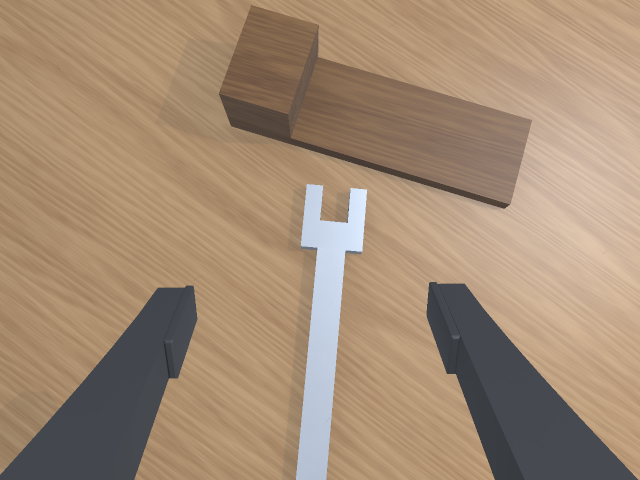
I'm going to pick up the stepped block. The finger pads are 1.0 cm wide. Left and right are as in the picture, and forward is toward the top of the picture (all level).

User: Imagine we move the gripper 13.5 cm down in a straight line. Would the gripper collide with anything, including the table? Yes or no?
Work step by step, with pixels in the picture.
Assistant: Path of the gripper's tip: (312, 300) to (312, 320)
Height above the table: 15.8 cm to 2.3 cm
Nothing is in the way.
Answer: No
